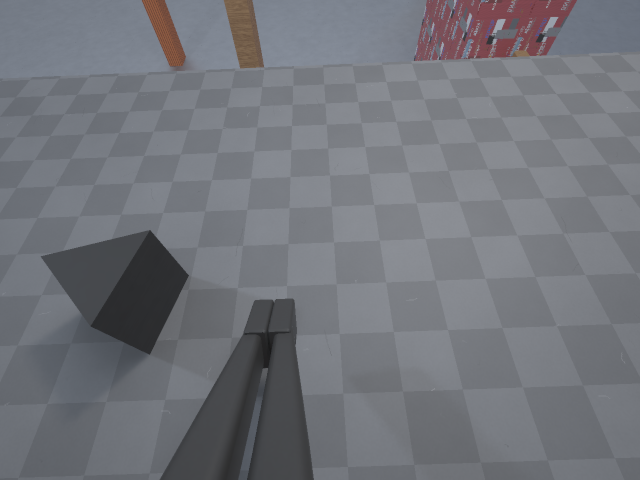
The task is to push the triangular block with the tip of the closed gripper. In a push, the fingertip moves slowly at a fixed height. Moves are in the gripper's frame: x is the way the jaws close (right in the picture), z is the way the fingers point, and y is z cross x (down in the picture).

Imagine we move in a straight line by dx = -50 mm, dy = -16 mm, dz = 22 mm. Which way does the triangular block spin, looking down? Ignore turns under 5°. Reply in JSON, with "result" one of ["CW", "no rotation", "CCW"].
{"result": "CCW"}
